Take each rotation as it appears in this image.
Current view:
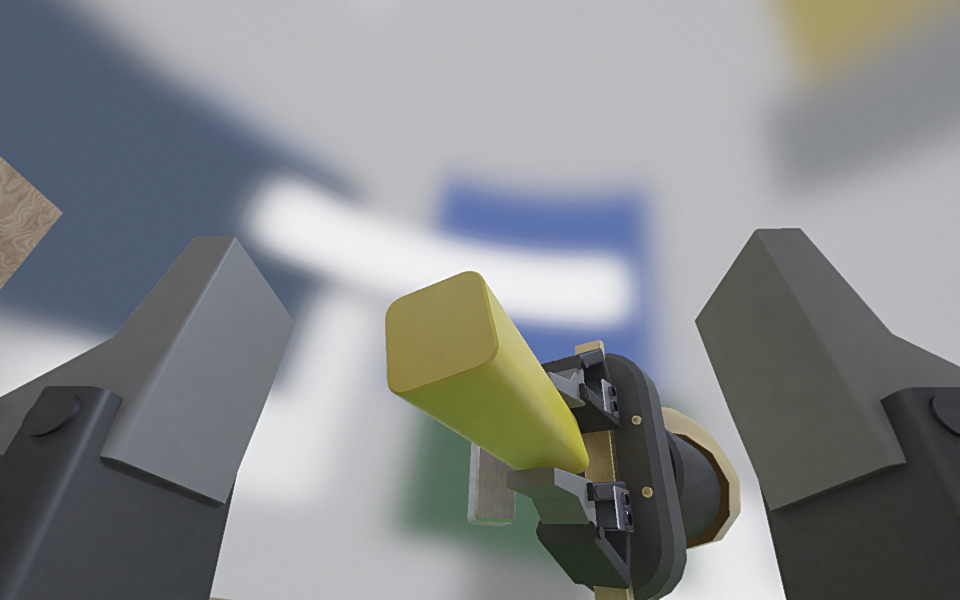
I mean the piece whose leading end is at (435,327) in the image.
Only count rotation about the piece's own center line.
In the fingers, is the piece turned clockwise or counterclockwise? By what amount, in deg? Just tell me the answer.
counterclockwise, 14°

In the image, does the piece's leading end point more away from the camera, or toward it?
toward
